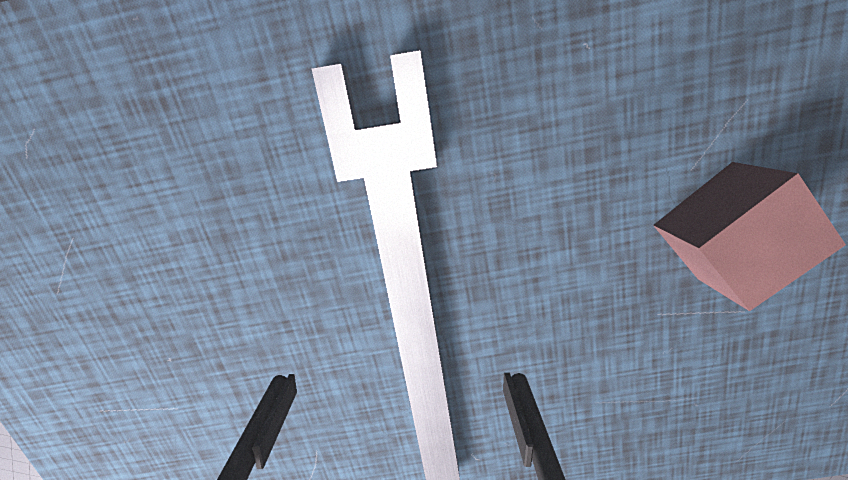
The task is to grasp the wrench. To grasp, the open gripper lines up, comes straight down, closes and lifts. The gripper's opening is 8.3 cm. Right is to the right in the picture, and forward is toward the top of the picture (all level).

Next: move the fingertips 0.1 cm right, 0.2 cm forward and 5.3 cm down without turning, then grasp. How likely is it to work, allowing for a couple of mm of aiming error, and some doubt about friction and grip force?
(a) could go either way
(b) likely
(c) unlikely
c

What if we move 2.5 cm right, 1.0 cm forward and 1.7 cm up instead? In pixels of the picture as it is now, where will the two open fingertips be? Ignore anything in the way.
(347, 392) and (585, 390)

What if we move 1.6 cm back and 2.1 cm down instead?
(314, 379) and (491, 378)

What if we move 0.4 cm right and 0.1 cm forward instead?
(305, 380) and (512, 379)

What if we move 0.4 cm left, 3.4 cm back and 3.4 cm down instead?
(317, 392) and (478, 391)

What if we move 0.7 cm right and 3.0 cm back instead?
(319, 440) and (513, 439)

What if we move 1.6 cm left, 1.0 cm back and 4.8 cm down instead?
(296, 335) and (452, 334)

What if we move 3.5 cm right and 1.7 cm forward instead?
(380, 345) and (595, 343)
